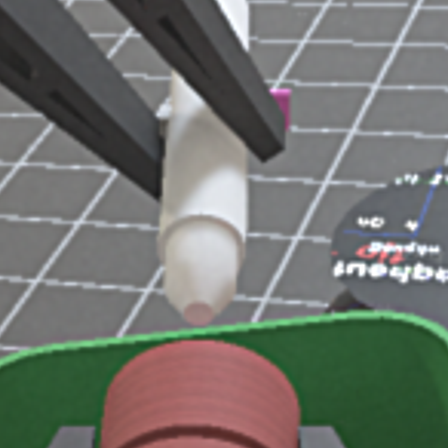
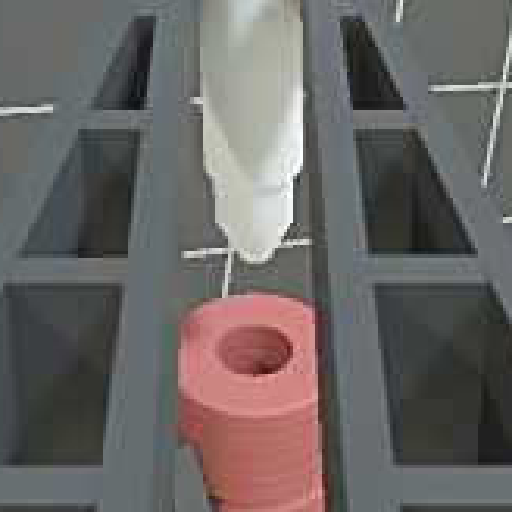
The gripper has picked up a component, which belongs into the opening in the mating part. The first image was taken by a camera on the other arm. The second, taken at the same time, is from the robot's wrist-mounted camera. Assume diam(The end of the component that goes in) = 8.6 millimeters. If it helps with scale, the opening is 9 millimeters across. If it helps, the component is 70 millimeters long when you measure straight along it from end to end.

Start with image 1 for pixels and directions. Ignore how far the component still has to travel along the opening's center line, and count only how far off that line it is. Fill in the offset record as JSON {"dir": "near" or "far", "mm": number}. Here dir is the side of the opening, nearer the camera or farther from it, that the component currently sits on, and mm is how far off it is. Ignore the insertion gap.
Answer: {"dir": "near", "mm": 1.3}

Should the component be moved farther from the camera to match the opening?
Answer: Yes

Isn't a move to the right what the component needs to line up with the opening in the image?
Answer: Yes

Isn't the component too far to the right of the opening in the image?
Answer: No
